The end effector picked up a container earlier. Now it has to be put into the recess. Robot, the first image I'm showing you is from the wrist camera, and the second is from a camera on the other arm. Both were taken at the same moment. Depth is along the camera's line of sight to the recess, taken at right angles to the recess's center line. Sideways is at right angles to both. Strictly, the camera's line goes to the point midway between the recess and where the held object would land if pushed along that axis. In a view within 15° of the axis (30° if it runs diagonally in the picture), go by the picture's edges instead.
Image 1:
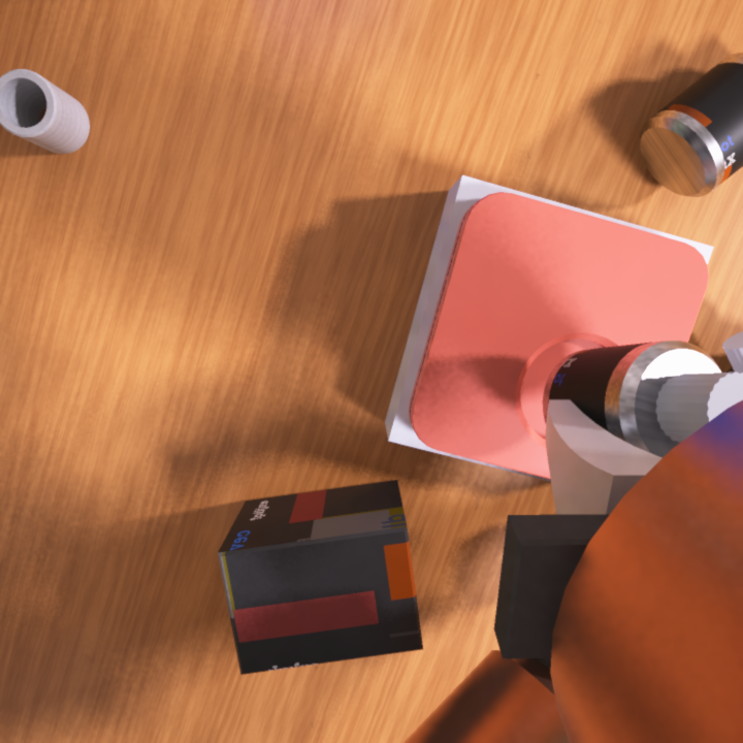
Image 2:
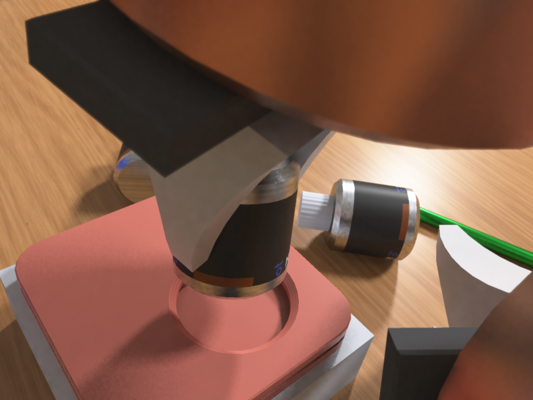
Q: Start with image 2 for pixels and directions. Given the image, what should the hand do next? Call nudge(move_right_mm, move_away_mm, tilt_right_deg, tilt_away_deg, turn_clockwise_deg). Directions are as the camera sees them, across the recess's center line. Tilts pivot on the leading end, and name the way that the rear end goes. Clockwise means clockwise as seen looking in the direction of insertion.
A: nudge(1.8, 2.4, 0, -17, 0)
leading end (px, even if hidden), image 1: [586, 404]
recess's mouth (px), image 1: [577, 394]
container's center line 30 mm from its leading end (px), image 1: [679, 408]
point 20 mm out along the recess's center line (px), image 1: [610, 410]
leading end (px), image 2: [229, 270]
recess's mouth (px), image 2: [234, 295]
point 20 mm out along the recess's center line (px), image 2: [239, 245]
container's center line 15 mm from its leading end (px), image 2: [233, 217]
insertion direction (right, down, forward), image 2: [-0.10, 0.75, 0.65]
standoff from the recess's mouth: 13.0 mm
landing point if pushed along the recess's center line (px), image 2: [227, 302]
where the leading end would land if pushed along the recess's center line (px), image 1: [566, 394]
